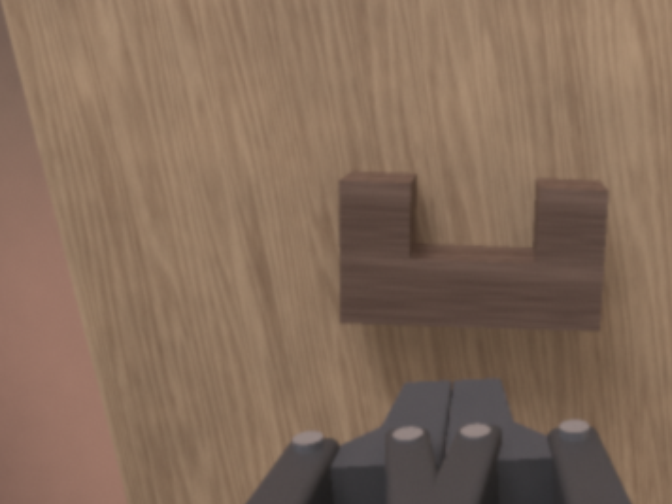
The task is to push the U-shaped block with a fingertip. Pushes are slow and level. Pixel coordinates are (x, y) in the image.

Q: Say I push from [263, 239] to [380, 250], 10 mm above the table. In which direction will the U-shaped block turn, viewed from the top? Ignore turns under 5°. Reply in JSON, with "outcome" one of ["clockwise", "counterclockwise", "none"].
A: {"outcome": "none"}
